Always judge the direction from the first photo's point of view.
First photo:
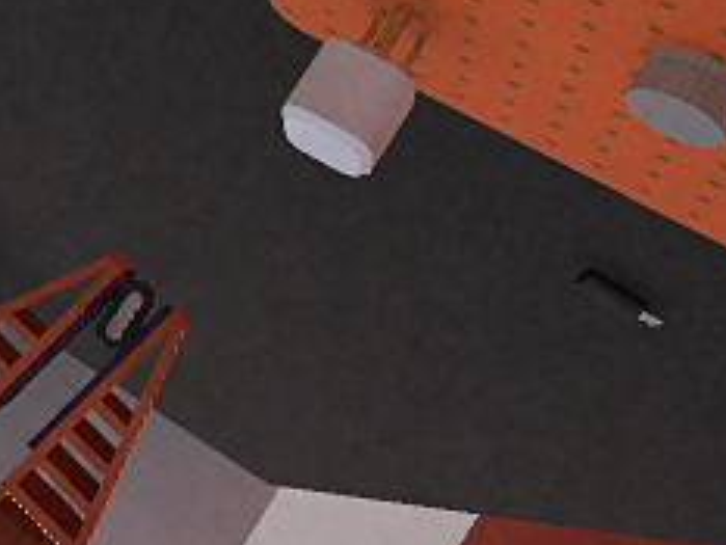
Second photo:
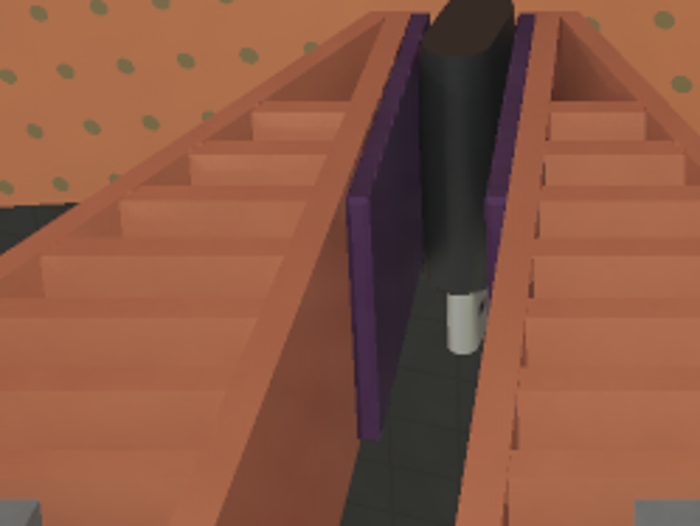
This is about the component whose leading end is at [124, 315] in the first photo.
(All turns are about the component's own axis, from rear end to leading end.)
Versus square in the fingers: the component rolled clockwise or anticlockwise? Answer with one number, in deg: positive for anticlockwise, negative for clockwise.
+12
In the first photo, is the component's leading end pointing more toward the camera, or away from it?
toward
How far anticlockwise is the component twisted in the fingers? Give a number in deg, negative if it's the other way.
+12
